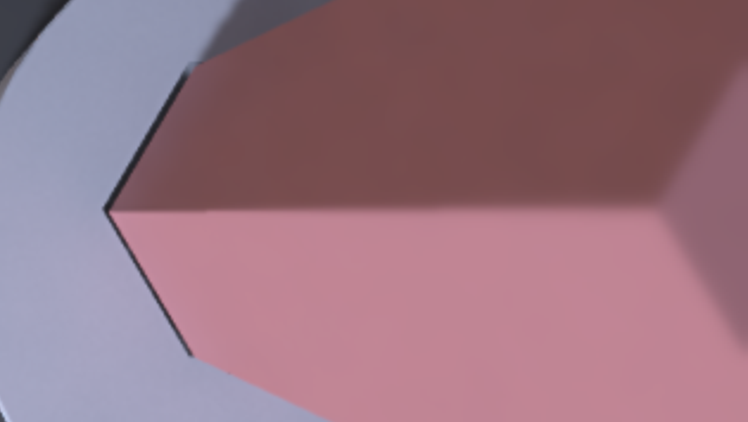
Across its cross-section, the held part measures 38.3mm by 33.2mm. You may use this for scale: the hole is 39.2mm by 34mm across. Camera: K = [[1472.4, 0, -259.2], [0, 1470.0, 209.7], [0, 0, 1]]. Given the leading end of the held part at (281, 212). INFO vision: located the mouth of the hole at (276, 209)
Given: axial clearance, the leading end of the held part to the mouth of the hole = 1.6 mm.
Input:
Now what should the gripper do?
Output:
It's lined up and straight, so guide it straight in.
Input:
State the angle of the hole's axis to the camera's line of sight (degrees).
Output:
14
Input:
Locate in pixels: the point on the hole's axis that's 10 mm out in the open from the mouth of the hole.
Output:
(301, 209)
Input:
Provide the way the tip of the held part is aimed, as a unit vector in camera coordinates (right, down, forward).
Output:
[0.10, 0.00, 0.99]
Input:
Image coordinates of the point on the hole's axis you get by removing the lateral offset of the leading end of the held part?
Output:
(280, 209)
